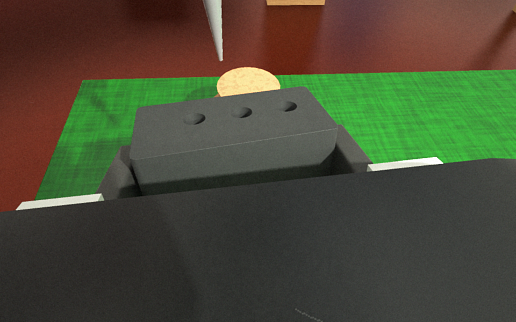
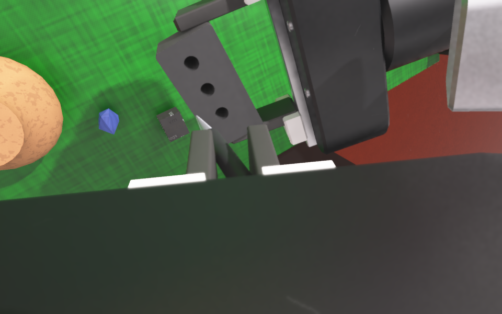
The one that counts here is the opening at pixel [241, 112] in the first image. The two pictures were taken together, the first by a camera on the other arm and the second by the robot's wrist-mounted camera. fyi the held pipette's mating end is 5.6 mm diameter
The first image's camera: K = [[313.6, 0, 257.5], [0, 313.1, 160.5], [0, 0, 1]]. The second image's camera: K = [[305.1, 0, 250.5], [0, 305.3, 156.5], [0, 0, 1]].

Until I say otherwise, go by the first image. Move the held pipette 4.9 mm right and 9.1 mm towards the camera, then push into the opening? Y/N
No. Swing the held pipette's back end 10° away from the camera, pivoting on its tip. Then make that move, and slide it straight in.
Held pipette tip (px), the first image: [220, 60]
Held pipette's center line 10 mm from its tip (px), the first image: [216, 28]
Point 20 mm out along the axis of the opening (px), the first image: [236, 47]
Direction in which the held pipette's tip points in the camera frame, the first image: [0.04, 0.66, 0.75]
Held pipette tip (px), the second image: [196, 116]
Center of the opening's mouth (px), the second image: [207, 89]
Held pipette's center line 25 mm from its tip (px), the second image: [212, 139]
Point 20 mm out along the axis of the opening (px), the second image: [212, 105]
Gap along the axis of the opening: 13.6 mm
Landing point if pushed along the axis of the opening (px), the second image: [194, 105]
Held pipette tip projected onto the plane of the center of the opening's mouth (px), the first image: [224, 100]
